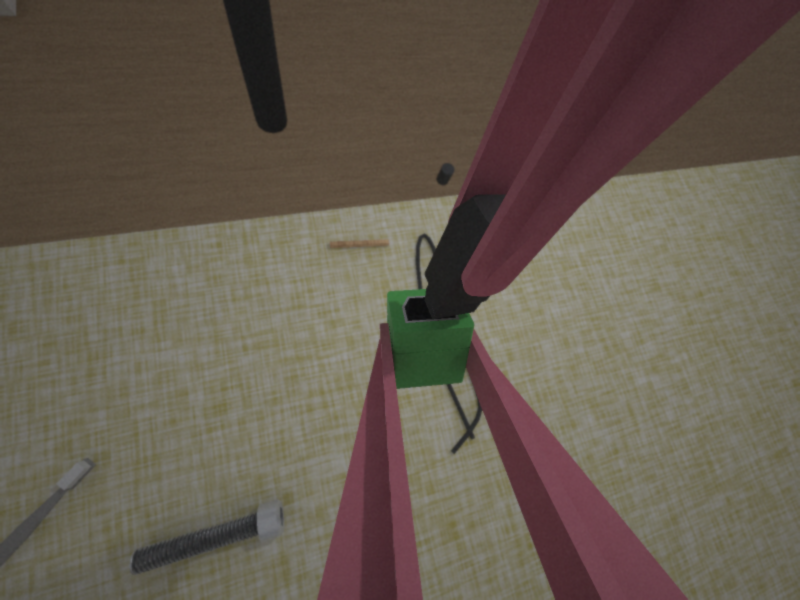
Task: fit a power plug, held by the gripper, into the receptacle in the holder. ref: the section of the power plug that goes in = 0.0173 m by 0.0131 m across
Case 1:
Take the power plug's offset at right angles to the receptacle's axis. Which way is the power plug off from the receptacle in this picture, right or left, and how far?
Right, 6.5 mm

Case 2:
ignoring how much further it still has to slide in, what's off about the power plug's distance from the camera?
it's too close

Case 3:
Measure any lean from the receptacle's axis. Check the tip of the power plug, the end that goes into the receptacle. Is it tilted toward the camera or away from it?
Away from it

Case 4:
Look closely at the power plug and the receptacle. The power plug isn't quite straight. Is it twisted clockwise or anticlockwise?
anticlockwise

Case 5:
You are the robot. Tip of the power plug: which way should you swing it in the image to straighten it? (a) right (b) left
a

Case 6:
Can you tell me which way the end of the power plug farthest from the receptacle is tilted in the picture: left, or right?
Right

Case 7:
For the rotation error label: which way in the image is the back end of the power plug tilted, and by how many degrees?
Right, 15°
